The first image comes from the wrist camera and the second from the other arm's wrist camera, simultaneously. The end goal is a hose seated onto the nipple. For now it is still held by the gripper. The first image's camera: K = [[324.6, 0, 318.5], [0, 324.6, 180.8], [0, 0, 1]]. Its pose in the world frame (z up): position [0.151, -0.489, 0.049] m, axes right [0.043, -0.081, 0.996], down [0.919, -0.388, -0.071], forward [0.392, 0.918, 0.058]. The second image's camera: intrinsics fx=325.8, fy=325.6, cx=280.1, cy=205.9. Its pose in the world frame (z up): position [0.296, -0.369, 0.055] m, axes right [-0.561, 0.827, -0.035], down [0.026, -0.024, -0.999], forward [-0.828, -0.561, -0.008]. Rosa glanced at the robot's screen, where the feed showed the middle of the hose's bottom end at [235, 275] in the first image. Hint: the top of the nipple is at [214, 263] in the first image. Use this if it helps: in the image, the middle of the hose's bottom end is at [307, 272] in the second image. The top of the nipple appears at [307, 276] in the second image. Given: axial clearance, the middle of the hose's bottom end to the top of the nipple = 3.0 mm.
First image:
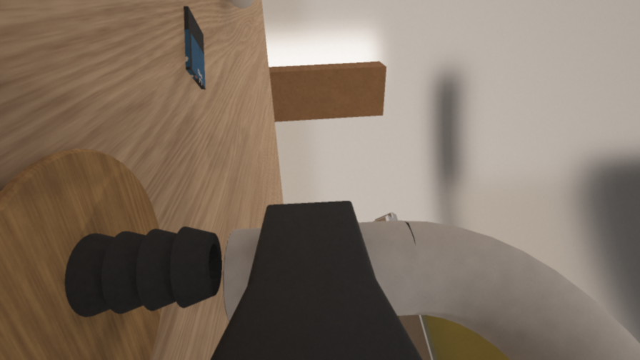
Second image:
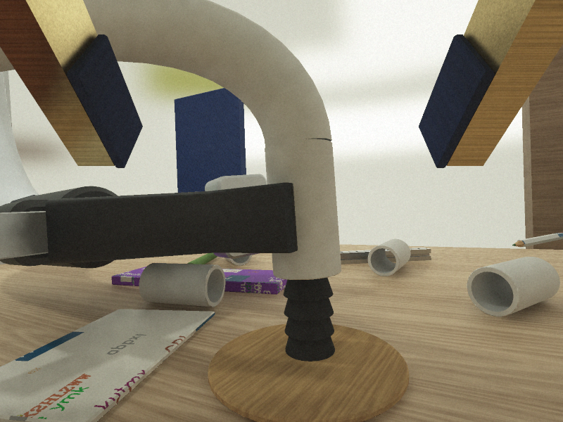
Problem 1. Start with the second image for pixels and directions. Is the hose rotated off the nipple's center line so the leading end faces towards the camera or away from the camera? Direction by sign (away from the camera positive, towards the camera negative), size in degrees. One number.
-1
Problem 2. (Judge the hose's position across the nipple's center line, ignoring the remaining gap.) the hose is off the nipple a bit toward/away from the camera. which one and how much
toward, 7.9 mm
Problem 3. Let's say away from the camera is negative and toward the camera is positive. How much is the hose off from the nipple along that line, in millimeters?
+7.9 mm
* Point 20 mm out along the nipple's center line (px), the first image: [303, 256]
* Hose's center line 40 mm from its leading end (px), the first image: [396, 266]
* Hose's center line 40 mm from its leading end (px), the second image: [298, 152]
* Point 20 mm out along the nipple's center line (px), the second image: [305, 220]
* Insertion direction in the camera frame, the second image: [0.03, 1.00, 0.01]
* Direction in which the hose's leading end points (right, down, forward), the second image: [0.07, 1.00, -0.01]
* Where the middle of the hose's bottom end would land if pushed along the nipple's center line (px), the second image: [307, 281]
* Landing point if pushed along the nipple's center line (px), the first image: [222, 276]
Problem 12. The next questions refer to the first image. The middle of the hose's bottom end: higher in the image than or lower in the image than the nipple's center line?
Lower
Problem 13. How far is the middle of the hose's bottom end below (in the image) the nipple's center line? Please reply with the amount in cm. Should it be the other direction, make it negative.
0.32
